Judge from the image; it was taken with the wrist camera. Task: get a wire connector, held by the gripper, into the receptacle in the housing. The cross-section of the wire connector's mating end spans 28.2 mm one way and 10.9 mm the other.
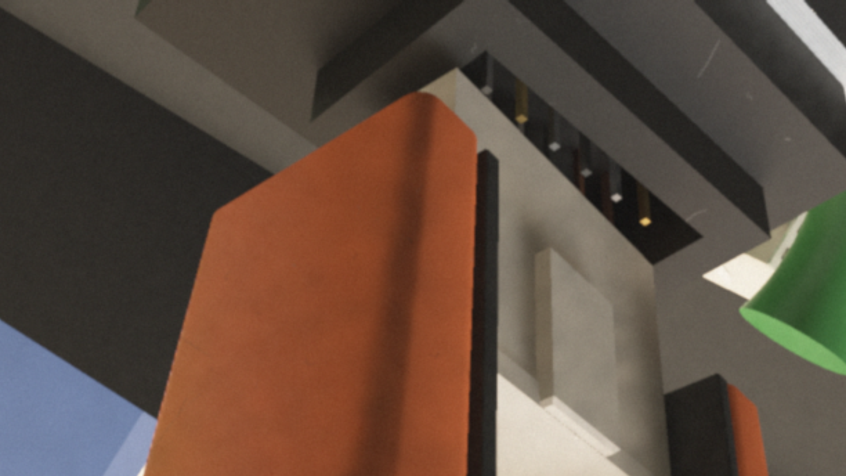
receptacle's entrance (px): (552, 184)
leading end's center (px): (510, 200)
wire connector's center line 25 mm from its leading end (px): (509, 447)
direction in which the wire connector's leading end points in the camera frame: [0.00, -0.81, 0.59]
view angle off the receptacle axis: 45°
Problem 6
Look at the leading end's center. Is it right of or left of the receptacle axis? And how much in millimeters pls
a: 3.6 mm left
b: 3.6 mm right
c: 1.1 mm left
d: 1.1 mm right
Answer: a
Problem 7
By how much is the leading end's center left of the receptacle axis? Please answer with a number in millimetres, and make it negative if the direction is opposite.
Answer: +3.6
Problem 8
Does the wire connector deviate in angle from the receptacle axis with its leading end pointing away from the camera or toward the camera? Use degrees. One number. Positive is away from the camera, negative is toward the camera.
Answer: 0
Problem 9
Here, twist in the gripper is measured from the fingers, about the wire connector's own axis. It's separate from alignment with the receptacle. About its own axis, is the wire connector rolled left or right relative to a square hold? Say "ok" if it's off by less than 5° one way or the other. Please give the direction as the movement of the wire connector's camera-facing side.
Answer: ok
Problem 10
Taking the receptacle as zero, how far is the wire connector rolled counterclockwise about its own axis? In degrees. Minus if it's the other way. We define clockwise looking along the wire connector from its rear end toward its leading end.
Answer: -6
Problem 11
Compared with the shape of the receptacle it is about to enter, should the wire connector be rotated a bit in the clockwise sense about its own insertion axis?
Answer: No
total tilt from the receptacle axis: 0°
